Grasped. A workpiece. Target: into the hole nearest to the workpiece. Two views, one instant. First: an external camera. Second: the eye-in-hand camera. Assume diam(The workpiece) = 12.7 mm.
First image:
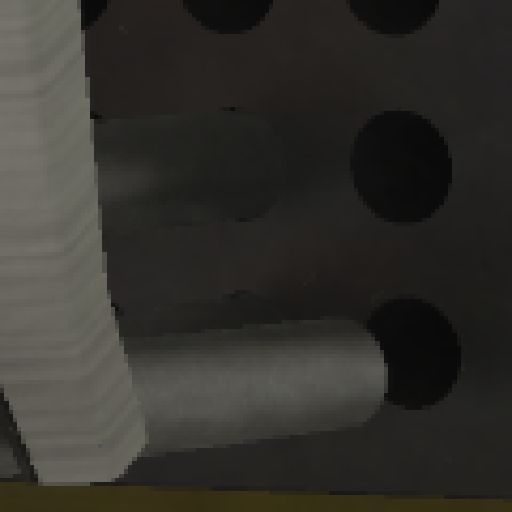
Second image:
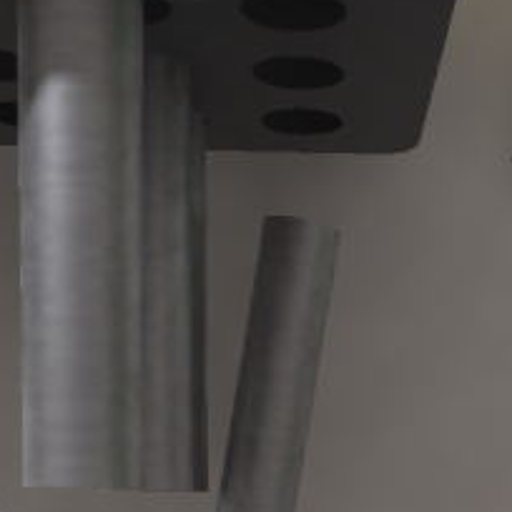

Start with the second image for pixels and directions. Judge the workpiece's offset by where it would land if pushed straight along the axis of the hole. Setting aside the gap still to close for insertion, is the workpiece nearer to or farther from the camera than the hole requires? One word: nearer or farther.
farther
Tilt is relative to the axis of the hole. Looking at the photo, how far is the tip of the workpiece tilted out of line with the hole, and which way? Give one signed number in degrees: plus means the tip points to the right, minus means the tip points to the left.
9°
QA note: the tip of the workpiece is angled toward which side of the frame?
Right
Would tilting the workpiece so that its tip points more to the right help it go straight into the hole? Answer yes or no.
no
